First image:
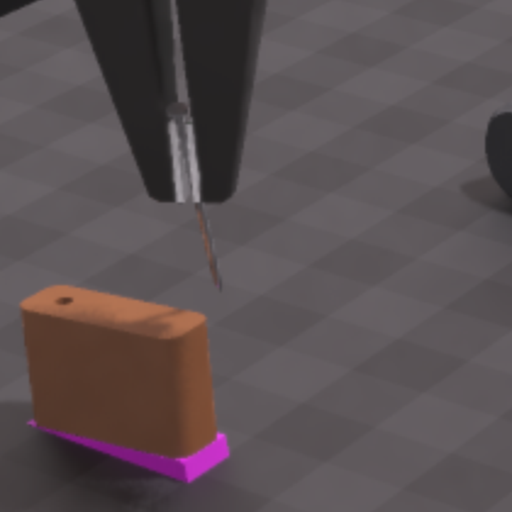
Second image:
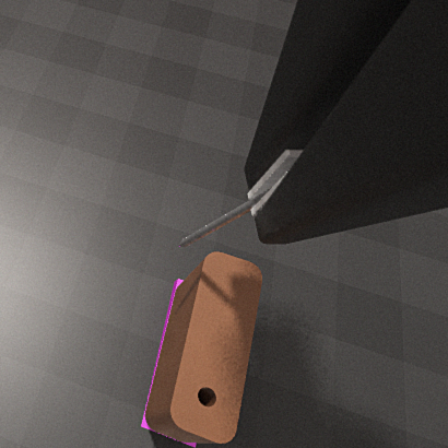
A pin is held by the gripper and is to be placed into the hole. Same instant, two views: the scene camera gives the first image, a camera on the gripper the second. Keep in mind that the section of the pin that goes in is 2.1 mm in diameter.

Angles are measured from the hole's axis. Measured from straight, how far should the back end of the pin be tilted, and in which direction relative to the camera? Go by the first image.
17°, away from the camera

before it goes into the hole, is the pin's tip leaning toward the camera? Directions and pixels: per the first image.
no

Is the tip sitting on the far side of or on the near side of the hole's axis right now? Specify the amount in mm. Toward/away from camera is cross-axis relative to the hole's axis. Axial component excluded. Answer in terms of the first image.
near side, 10.2 mm
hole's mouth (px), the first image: (64, 300)
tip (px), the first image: (220, 291)
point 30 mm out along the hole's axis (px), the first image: (49, 178)
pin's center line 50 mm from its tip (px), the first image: (178, 116)
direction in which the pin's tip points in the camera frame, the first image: [0.17, 0.73, 0.66]
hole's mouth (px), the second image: (207, 396)
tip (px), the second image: (178, 246)
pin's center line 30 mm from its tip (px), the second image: (257, 201)
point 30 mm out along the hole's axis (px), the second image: (258, 384)
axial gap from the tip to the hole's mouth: 2.4 mm
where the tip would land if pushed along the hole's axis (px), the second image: (176, 249)
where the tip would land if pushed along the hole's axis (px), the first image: (221, 301)
